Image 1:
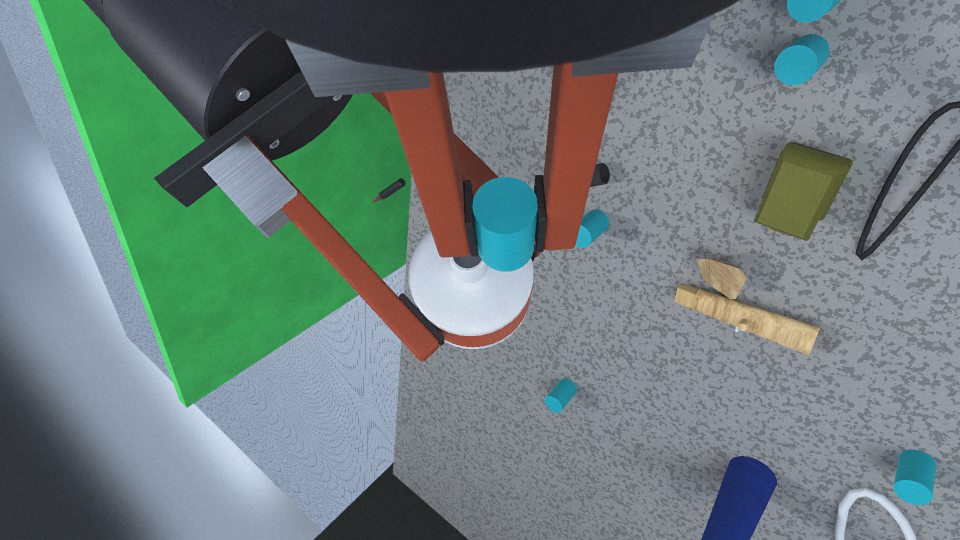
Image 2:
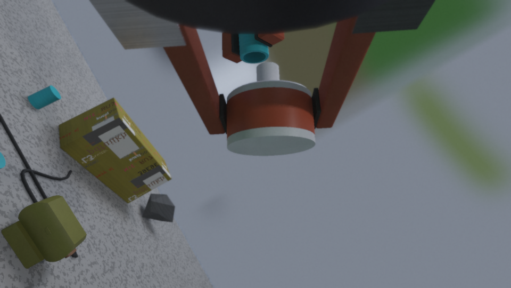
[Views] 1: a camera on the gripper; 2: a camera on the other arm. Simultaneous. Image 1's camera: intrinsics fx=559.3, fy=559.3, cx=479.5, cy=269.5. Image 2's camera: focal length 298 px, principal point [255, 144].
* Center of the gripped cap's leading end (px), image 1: [505, 246]
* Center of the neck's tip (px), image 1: [467, 253]
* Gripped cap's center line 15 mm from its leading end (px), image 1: [505, 223]
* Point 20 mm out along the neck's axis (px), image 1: [464, 229]
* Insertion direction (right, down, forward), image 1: [0.03, 0.33, 0.94]
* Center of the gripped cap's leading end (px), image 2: [254, 57]
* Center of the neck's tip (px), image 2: [267, 67]
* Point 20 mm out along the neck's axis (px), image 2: [265, 34]
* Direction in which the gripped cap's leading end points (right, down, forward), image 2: [0.07, 0.98, -0.18]
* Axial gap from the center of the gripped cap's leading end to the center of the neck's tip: 12.2 mm
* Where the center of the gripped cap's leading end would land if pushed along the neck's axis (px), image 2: [255, 76]
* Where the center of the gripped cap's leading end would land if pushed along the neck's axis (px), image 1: [505, 260]

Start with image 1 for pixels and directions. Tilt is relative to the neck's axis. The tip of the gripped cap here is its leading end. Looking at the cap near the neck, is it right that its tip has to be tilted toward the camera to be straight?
No

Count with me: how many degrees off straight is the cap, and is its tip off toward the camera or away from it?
4 degrees, toward the camera.

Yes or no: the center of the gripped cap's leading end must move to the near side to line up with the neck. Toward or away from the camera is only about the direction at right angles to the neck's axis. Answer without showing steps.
No

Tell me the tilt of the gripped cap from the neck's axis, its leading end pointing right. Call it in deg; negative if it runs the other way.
+1
